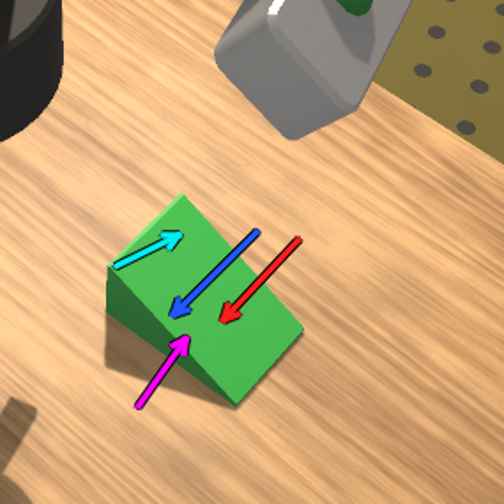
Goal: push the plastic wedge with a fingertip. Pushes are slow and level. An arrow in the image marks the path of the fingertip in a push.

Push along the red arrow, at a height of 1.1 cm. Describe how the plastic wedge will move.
It slides, and turns clockwise by about 35° (seen from above).
